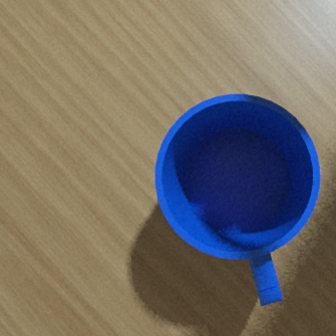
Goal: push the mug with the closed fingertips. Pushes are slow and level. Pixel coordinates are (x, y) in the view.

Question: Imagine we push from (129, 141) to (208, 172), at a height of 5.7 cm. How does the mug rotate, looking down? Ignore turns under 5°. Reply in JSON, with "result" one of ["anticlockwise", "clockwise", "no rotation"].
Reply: {"result": "no rotation"}
